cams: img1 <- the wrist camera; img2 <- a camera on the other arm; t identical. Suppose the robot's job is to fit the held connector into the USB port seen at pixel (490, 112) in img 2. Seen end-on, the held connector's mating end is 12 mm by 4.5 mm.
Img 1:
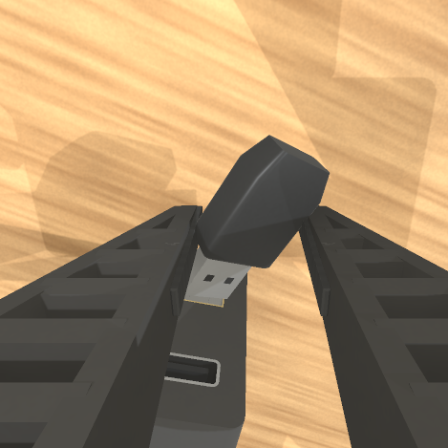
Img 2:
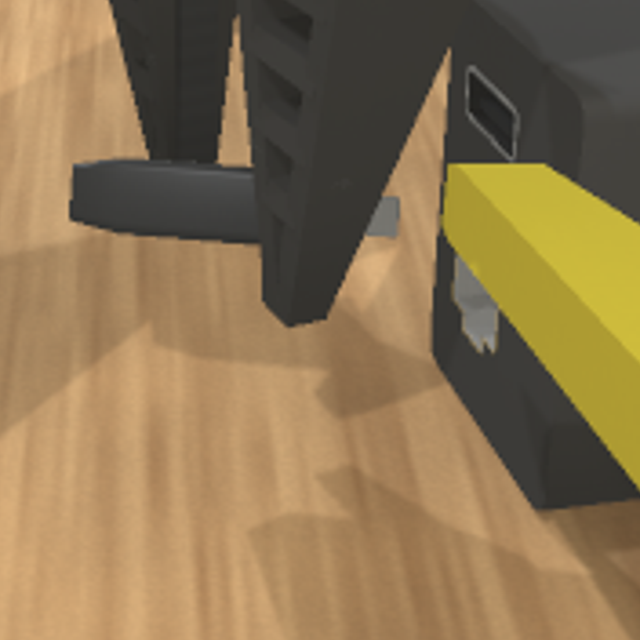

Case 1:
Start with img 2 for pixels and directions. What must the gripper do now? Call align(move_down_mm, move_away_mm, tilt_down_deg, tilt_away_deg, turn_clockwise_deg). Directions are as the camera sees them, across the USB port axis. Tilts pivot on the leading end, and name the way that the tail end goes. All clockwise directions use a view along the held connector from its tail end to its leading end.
align(-10.8, -6.2, 10, -18, 29)

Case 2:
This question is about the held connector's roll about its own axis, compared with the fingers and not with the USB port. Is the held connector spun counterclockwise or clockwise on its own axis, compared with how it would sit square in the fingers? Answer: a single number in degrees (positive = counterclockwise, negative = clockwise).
29
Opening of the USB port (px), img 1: (185, 368)
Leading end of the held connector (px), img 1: (202, 289)
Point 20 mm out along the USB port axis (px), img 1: (201, 287)
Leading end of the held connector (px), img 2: (398, 218)
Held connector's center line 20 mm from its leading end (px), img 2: (221, 204)
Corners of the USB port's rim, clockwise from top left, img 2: (470, 68), (516, 115), (512, 159), (467, 110)
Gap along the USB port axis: 10 mm
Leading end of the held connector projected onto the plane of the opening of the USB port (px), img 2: (481, 209)
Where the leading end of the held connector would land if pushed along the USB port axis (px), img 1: (195, 324)

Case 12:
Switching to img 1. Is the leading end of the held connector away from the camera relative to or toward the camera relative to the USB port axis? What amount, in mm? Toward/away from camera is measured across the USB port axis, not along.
12 mm away

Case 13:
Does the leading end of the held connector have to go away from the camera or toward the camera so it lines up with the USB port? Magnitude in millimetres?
12 mm toward
